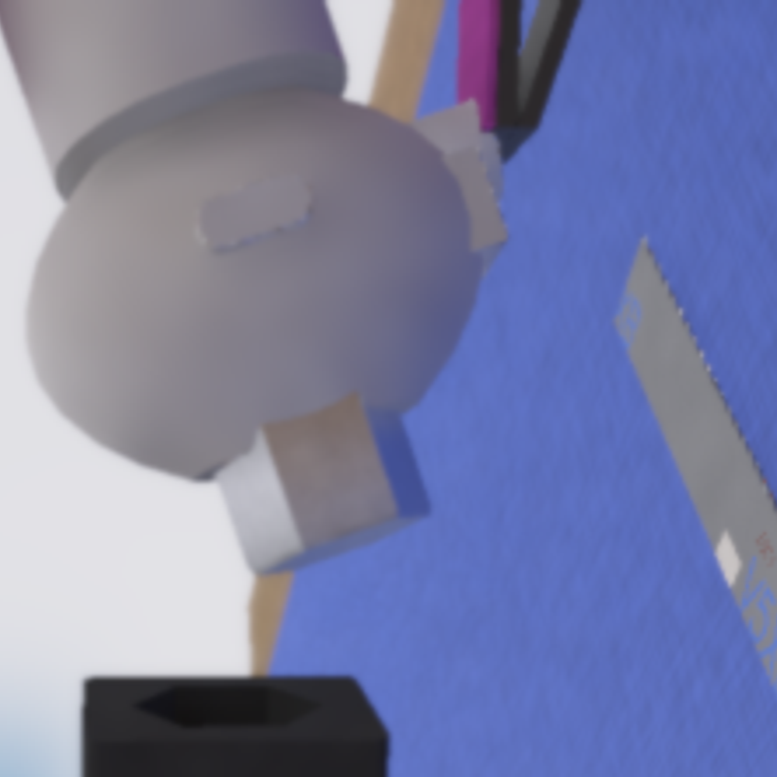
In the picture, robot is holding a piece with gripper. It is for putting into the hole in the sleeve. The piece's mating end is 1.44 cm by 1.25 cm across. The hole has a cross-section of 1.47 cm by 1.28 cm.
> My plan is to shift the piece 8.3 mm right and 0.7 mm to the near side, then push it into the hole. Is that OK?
No. That move goes the wrong way. Swing the piece's back end 20.5° right and 15.5° to the near side, pivoting on its tip. Shift the piece 8.3 mm left and 0.7 mm to the near side. Then slide it straight in.
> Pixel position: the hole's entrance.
[227, 705]
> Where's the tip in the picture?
[342, 546]
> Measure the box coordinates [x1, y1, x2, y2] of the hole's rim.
[136, 685, 319, 727]
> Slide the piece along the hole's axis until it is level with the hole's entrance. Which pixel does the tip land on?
[336, 705]
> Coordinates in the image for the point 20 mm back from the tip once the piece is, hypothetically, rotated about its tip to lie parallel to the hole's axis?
[352, 260]
